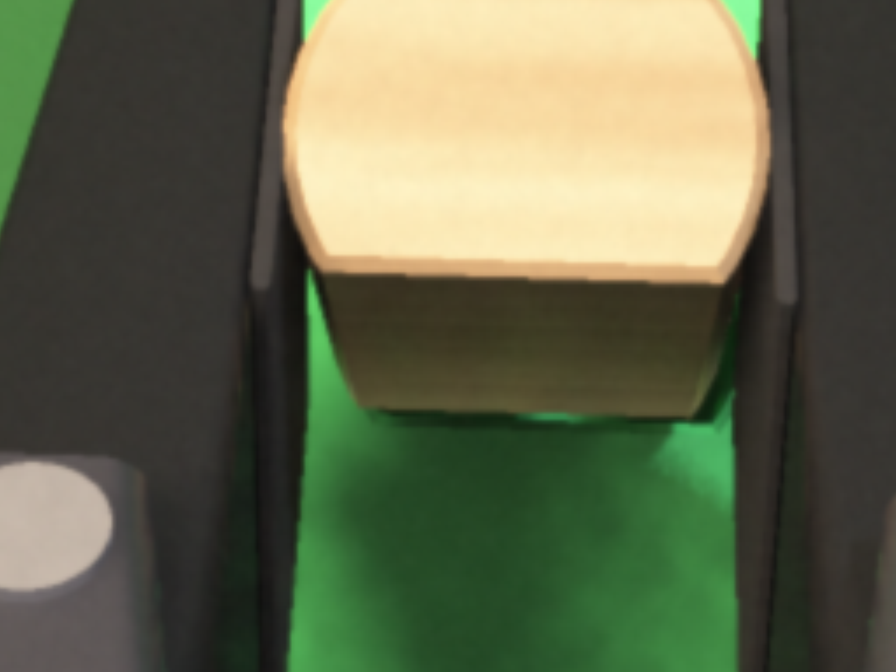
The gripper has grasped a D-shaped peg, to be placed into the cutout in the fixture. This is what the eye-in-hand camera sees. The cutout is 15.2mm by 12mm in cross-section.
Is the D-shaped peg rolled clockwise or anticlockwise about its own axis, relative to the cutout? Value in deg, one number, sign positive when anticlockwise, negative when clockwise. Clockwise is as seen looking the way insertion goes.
0.0

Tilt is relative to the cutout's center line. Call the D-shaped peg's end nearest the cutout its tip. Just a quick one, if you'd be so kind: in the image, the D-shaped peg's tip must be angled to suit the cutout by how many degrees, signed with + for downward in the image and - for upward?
-6.8°

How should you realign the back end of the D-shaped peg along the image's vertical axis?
Tilt it down

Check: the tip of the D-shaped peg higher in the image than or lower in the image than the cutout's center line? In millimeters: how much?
0 mm

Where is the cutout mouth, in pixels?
x=548, y=300

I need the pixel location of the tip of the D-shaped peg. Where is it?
x=527, y=299

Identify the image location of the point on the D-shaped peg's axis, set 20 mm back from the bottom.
x=526, y=200

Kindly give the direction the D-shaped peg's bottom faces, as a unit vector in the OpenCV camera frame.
[0.01, 0.29, 0.96]

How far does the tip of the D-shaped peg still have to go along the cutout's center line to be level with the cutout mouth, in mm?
Hard to tell from nearly end-on: roughly 0 to 13 mm. A side view would settle it.

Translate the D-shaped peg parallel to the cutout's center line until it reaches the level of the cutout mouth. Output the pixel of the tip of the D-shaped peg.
x=527, y=300
